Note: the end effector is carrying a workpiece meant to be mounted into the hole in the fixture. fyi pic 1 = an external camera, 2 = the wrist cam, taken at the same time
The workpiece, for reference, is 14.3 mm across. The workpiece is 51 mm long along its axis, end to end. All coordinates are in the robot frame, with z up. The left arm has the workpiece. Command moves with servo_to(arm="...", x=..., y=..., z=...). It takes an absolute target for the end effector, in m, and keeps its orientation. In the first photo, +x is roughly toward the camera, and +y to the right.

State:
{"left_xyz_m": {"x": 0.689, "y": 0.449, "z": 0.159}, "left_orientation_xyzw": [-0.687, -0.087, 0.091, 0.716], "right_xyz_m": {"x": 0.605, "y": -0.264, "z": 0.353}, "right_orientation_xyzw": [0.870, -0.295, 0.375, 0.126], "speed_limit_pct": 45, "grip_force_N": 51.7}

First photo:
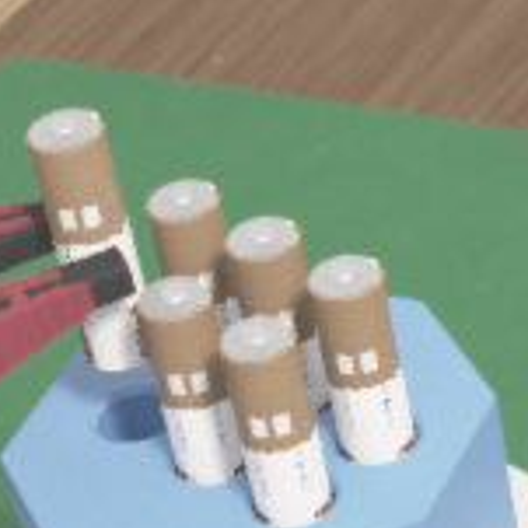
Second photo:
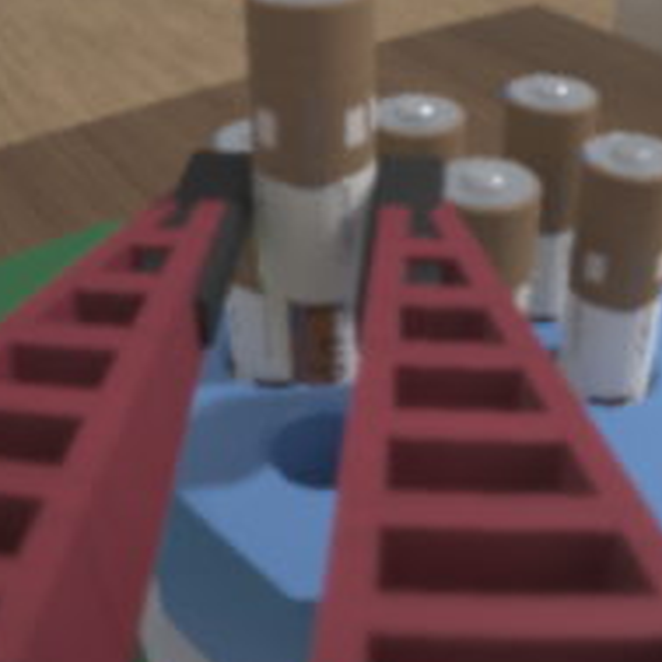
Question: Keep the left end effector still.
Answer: servo_to(arm="left", x=0.689, y=0.449, z=0.159)
